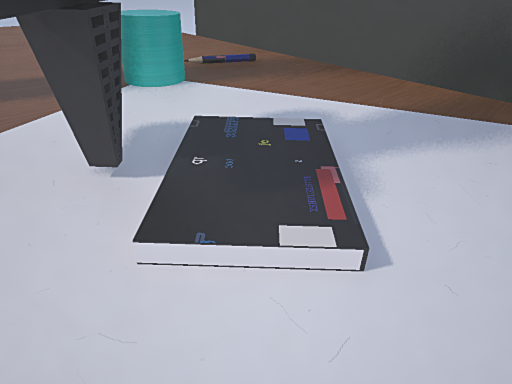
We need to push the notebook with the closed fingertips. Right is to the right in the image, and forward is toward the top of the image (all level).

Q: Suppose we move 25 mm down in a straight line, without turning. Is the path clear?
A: No
